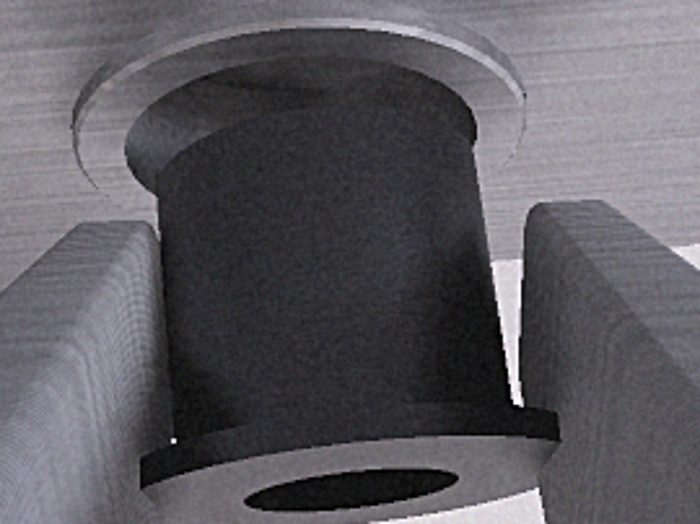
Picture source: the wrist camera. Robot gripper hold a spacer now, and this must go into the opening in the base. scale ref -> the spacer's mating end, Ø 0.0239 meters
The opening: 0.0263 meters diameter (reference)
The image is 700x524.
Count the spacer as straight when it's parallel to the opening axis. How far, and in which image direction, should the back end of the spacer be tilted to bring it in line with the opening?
2° to the left
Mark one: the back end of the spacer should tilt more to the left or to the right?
left
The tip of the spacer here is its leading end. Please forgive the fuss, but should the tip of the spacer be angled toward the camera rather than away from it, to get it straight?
No
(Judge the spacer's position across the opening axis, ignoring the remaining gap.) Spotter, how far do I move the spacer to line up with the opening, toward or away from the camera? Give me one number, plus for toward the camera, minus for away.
+0.9 mm
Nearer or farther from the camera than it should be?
farther
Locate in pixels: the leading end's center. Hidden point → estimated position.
[315, 182]
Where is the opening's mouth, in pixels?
[301, 151]
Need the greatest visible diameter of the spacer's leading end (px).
320 px
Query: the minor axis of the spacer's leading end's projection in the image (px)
133 px
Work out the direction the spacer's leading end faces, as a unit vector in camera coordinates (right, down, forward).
[-0.11, -0.95, 0.28]
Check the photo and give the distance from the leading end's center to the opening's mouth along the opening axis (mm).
2.2 mm
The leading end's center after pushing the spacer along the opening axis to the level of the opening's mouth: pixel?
[313, 156]
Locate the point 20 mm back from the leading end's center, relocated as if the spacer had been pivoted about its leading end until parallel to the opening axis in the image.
[334, 441]
